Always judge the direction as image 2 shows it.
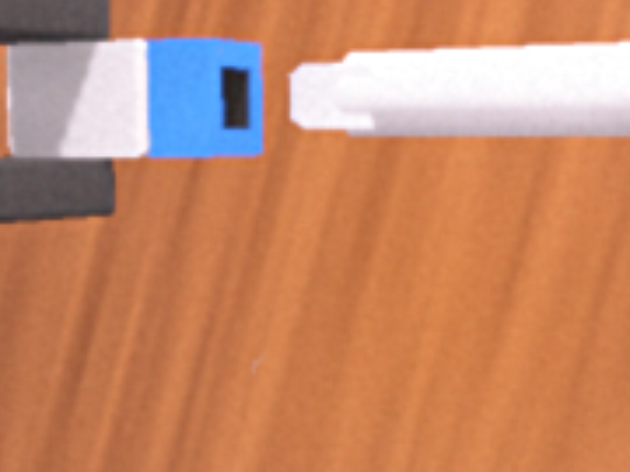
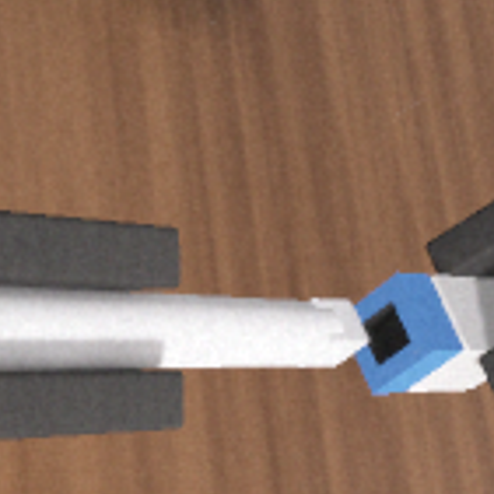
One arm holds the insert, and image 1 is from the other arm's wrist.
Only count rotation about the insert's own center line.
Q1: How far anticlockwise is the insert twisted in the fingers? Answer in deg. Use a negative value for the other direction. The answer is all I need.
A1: 29
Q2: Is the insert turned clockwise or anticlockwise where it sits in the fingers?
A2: Anticlockwise
